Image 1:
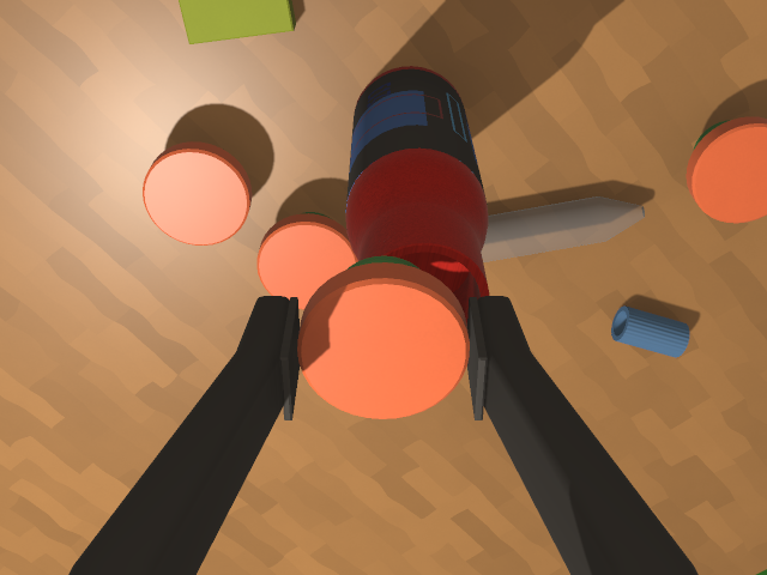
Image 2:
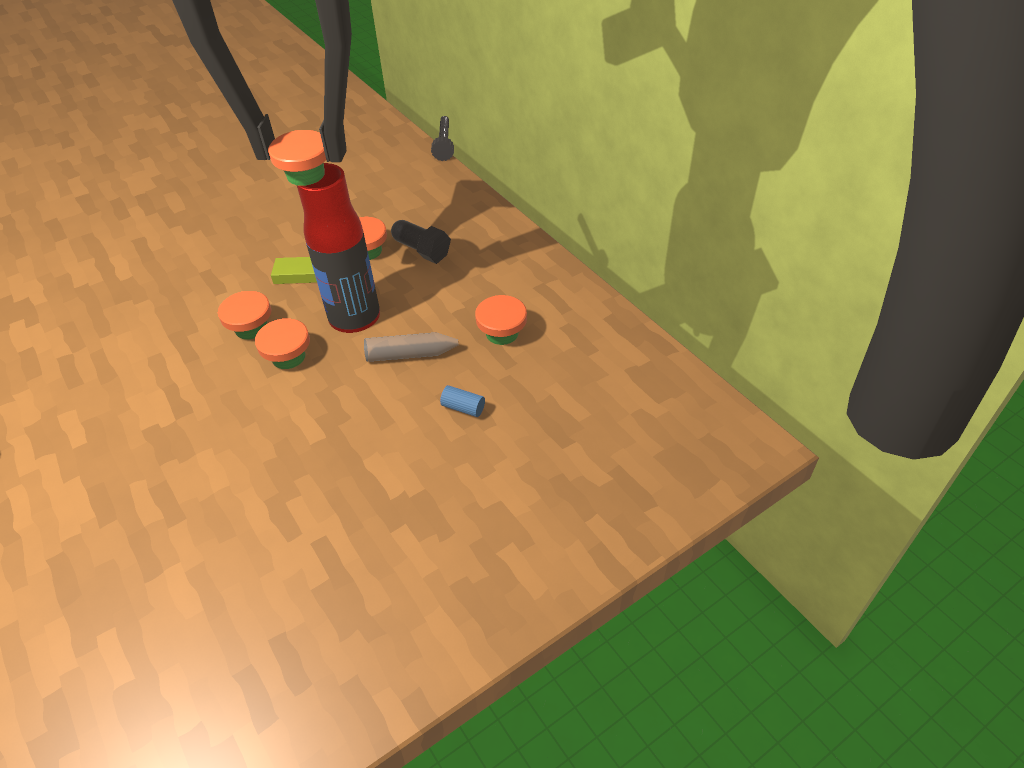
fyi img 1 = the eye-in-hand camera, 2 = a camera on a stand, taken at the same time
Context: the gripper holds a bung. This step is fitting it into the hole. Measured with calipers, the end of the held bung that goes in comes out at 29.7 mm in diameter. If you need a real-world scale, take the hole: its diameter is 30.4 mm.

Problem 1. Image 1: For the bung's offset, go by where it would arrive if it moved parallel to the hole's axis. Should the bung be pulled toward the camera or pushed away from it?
pushed

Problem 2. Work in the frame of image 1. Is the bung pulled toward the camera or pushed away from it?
pulled

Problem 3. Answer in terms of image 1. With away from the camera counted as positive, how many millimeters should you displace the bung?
1.2 mm

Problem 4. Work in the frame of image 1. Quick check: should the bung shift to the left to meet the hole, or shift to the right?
It should shift to the right.

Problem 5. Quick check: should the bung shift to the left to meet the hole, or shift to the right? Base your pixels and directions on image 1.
It should shift to the right.
